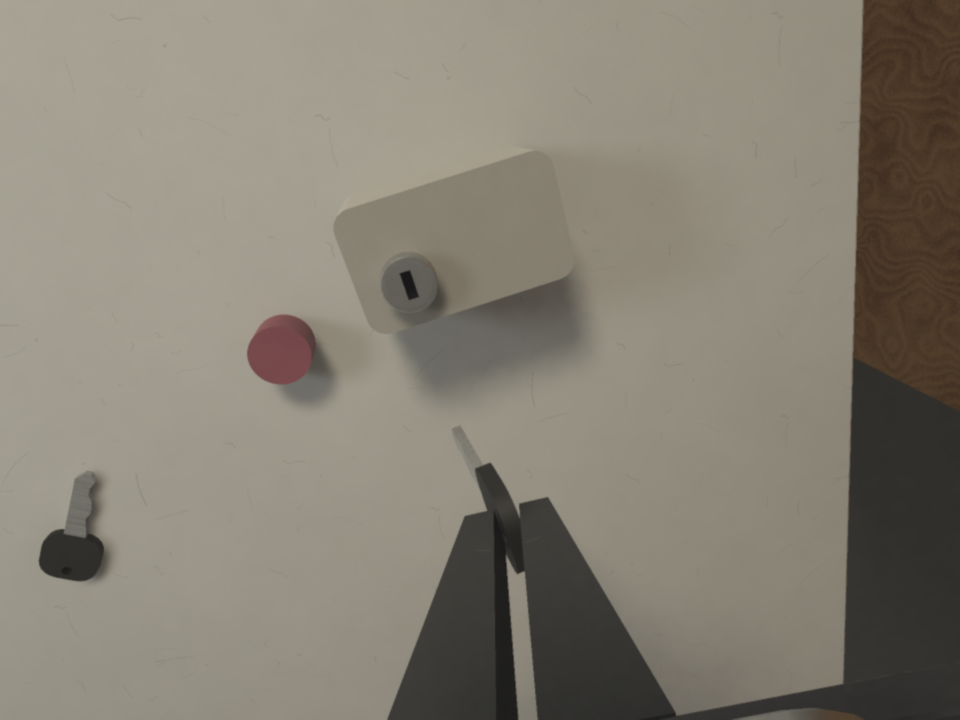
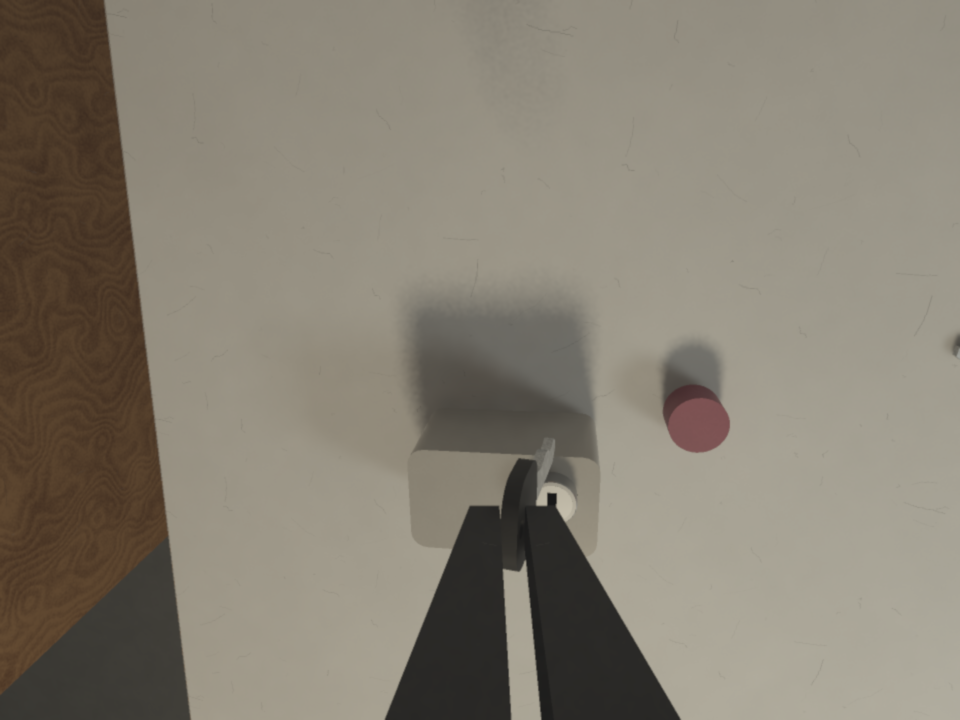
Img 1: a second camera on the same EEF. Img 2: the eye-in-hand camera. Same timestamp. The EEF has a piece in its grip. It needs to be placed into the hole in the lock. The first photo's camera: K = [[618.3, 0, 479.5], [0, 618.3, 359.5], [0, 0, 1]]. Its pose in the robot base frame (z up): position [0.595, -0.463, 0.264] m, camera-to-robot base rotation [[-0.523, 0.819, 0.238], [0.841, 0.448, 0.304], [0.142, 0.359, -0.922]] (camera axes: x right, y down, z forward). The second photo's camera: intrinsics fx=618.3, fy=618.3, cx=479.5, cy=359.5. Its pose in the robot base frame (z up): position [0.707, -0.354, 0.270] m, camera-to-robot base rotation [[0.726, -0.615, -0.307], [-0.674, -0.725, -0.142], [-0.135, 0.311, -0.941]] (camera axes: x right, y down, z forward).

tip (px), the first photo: (456, 433)
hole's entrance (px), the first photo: (409, 285)
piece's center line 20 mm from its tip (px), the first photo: (477, 471)
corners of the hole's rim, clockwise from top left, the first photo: (399, 273), (410, 269), (419, 297), (408, 300)
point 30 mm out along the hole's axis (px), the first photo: (413, 315)
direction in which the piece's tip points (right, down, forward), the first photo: [-0.29, -0.35, 0.89]
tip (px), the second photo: (550, 443)
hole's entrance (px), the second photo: (551, 504)
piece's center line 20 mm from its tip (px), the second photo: (536, 474)
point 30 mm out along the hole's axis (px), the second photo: (549, 558)
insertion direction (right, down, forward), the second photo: [0.14, -0.31, 0.94]
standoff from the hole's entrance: 28.7 mm
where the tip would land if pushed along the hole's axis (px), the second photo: (552, 404)
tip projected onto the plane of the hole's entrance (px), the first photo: (447, 391)

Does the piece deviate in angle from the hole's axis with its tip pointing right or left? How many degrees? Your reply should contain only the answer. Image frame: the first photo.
8 degrees left

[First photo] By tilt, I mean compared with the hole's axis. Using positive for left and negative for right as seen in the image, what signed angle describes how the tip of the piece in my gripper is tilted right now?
8°

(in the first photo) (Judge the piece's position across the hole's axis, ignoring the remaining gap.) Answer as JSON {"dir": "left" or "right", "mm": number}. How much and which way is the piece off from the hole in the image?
{"dir": "right", "mm": 4.9}

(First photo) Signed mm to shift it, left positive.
4.9 mm

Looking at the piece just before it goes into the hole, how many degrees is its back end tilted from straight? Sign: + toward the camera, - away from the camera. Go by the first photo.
-2°

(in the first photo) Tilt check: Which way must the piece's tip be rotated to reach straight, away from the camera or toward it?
The tip must be rotated 2° away from the camera.

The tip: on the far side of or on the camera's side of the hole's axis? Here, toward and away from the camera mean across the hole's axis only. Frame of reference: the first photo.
far side

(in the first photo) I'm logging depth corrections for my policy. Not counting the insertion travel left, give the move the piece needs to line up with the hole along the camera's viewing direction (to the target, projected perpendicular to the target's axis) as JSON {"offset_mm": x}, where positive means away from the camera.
{"offset_mm": -35.9}

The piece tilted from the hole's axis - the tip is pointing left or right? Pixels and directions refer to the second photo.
right

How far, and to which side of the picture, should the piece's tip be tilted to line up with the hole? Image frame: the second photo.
8° to the left
